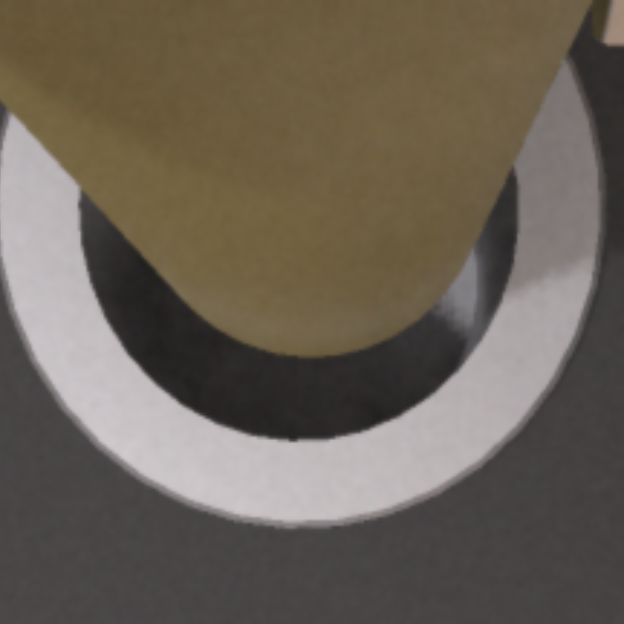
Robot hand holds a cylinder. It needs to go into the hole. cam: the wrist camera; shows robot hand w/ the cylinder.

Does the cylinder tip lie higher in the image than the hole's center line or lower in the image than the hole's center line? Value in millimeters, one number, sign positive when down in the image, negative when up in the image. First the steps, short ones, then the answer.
Tip at (310, 171), hole at (298, 215)
Gap along the axis ≈ 2.3 mm
Pushed straight in, it lands at (311, 178)
Its miss has a component of 37.3 px up in the image
Scale that way ≈ 18.87 px/mm
Offset = 37.3 / 18.87 = 2.0 mm
Answer: -2.0

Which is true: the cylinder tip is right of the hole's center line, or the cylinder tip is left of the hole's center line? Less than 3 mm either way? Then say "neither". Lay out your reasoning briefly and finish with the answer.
Tip at (310, 171), hole at (298, 215)
Gap along the axis ≈ 2.3 mm
Pushed straight in, it lands at (311, 178)
Its miss has a component of 13.1 px right
Scale that way ≈ 17.89 px/mm
Offset = 13.1 / 17.89 = 0.7 mm
Answer: neither

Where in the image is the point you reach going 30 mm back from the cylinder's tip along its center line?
(291, 36)

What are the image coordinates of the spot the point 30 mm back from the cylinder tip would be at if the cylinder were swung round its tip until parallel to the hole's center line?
(290, 38)

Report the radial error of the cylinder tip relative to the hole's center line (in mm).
2.1 mm
